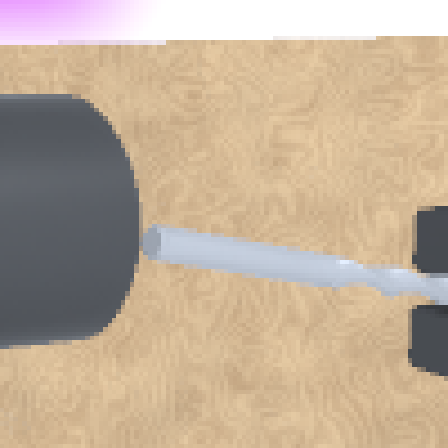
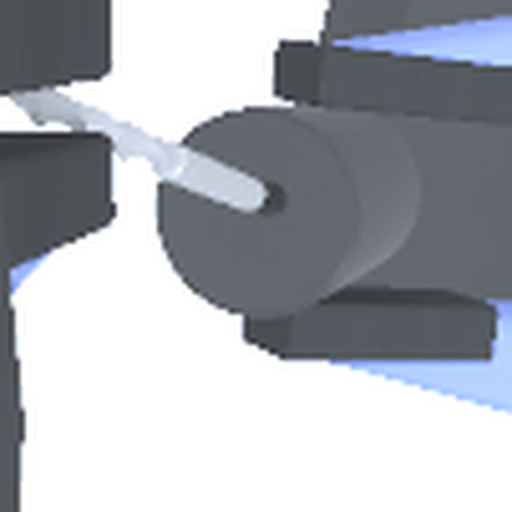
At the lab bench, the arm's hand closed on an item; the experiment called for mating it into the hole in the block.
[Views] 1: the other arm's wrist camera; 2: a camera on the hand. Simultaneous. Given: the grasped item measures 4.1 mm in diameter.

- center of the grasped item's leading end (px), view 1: (151, 242)
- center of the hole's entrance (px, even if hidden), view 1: (80, 236)
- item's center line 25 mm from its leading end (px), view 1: (304, 267)
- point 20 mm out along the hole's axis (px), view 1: (223, 226)
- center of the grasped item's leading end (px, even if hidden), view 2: (250, 195)
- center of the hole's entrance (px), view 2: (269, 199)
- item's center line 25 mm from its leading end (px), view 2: (180, 165)
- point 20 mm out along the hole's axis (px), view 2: (227, 212)
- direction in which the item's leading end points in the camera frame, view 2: [0.41, 0.22, 0.88]
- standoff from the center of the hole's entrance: 0.97 cm
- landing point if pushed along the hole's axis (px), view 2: (269, 189)
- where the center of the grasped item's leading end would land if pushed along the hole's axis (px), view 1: (80, 247)

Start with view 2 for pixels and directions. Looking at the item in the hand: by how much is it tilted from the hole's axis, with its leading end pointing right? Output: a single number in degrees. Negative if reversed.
3

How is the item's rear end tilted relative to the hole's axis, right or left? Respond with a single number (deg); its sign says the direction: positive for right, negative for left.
-3

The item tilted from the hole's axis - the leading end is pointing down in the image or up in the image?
down

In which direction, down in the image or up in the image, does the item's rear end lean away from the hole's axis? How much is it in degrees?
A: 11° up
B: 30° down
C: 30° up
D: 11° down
A

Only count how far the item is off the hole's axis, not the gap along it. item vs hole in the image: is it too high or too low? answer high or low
high

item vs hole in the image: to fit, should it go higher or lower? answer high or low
low

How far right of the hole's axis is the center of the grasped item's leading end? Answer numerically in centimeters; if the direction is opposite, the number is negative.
0.00
